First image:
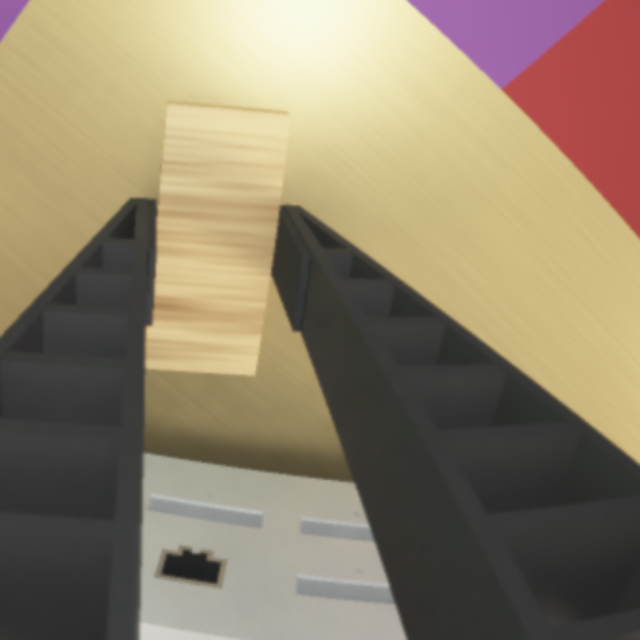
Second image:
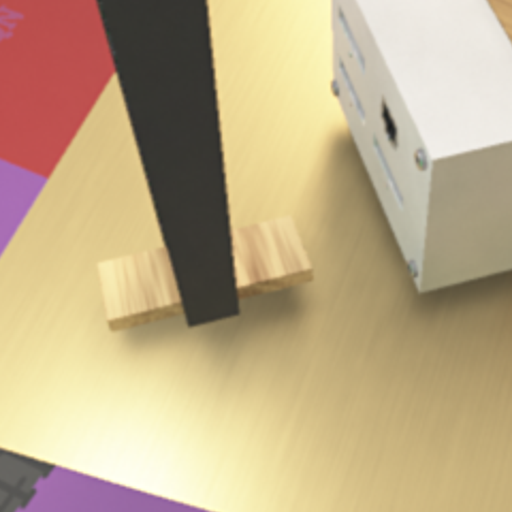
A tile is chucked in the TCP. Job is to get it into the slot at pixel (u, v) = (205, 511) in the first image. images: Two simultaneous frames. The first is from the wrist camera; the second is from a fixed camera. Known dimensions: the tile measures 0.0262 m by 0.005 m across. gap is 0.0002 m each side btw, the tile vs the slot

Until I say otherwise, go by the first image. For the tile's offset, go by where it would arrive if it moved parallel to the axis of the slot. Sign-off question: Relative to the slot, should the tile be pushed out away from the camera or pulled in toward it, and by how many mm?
In toward the camera, 17.2 mm

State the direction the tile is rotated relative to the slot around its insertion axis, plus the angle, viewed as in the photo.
counterclockwise, 12°

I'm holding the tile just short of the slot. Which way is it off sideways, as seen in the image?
Left.

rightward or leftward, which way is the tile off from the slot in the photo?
leftward
